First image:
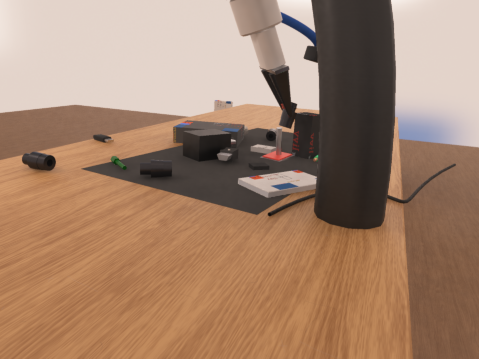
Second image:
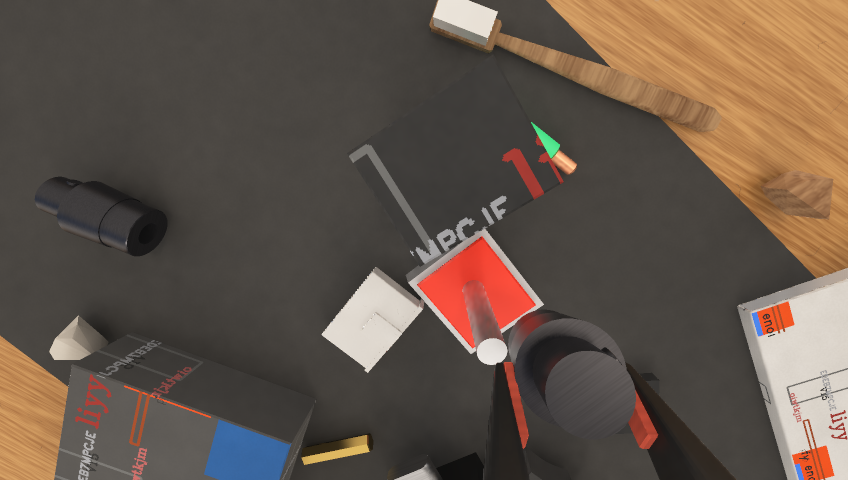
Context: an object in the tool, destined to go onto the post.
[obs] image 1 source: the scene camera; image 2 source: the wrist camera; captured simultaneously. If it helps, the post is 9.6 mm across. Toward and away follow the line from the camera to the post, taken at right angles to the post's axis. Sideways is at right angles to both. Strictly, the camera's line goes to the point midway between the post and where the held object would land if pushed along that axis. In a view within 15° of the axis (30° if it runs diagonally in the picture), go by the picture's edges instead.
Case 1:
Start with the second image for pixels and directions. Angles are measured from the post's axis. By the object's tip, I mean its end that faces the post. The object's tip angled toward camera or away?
away
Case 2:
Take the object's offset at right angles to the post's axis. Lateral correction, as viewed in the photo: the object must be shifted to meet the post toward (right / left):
Left
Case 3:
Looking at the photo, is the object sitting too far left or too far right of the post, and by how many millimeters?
Too far right, 15.5 mm
